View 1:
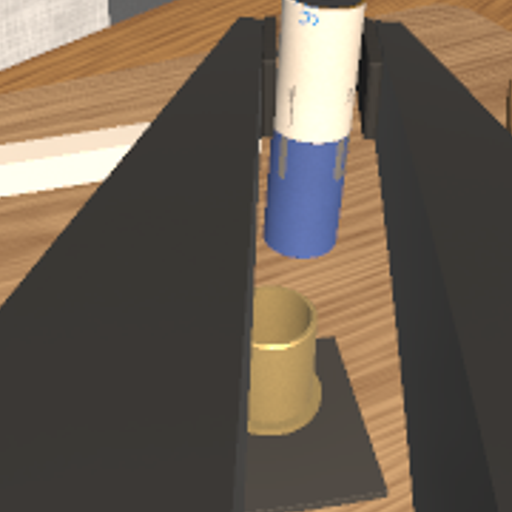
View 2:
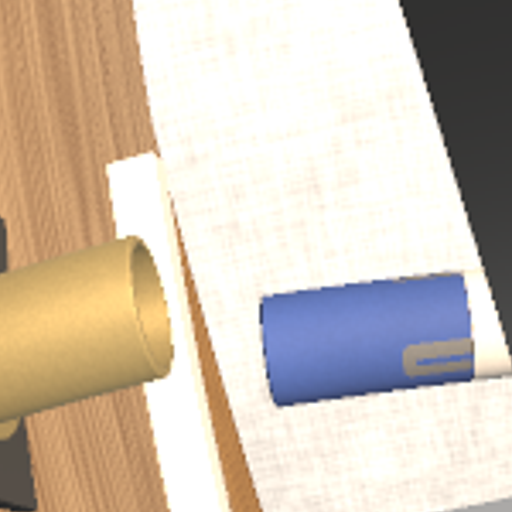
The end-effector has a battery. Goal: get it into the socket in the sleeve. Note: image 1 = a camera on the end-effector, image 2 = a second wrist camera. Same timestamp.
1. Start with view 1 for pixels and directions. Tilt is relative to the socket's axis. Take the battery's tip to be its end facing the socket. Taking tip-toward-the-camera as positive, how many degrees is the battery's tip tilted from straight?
4 degrees

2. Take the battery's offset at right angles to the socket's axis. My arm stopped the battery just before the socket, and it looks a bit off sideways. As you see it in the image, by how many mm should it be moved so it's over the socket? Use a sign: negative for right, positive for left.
+4.8 mm

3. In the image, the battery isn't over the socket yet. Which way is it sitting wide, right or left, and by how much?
Right, 4.8 mm

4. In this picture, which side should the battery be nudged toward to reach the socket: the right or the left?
It should be nudged toward the left.

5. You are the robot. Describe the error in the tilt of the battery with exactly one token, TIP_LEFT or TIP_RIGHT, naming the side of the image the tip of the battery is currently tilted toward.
TIP_LEFT

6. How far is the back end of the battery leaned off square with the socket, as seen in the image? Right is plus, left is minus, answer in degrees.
3°

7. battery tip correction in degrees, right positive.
3

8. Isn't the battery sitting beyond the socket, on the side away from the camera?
Yes
